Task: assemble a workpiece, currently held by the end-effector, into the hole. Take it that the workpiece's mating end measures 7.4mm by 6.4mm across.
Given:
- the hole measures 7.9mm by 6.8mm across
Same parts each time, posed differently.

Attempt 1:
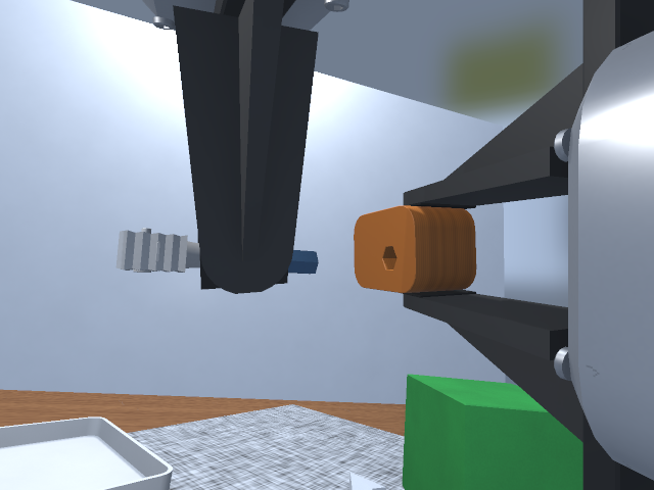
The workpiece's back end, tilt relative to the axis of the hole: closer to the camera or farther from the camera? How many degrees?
Closer, 4 deg

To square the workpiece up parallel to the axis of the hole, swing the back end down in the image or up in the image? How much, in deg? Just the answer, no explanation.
Down, 4 deg

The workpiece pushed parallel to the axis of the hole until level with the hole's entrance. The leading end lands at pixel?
(378, 261)

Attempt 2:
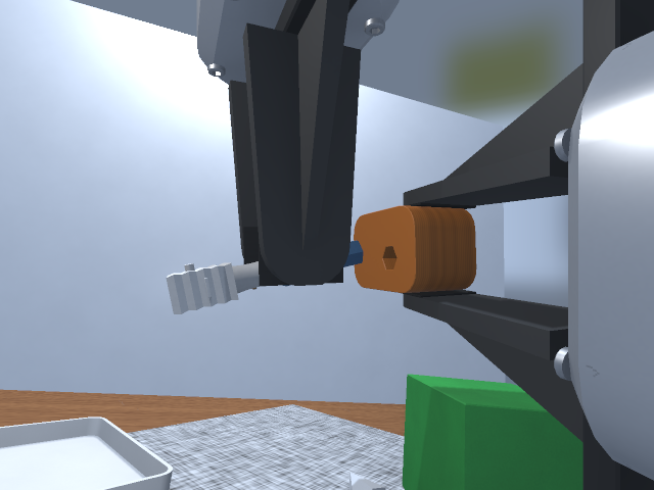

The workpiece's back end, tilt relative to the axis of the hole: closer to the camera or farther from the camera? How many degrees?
0 deg

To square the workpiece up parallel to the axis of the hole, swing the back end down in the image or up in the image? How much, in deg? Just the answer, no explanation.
Up, 11 deg

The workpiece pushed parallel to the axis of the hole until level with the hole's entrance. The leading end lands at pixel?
(393, 251)

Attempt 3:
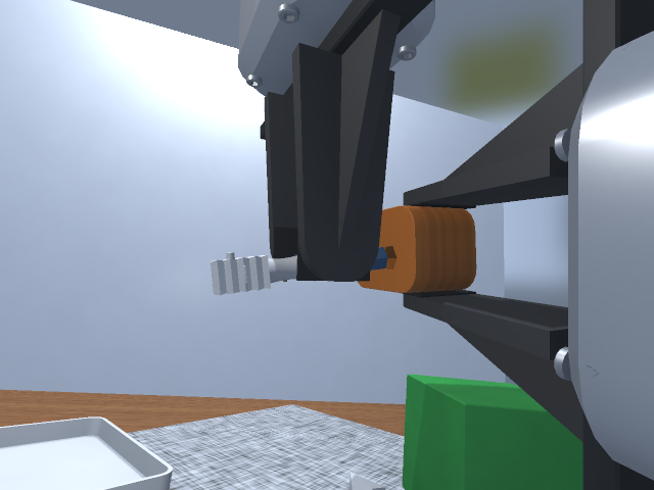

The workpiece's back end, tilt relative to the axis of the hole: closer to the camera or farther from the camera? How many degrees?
Farther, 4 deg

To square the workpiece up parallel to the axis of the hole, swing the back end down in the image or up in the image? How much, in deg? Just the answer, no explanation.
Up, 5 deg

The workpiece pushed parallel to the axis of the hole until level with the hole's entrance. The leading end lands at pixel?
(386, 257)

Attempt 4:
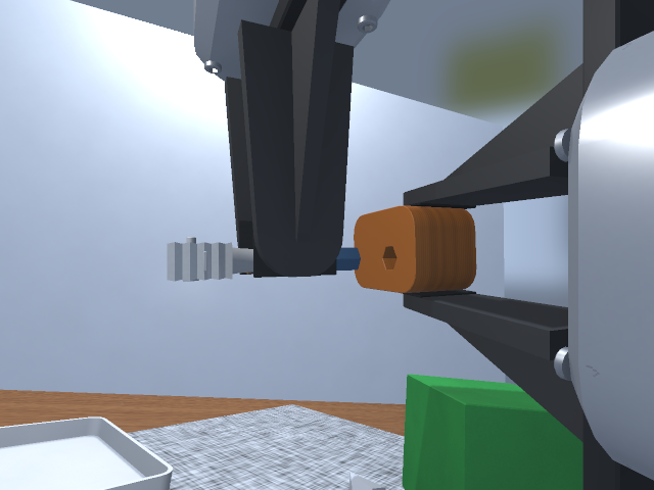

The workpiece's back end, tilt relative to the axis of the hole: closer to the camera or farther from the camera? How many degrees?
0 deg

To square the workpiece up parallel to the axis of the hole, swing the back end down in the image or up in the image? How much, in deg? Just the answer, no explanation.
0 deg

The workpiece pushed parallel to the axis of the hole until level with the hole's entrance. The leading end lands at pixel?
(389, 258)
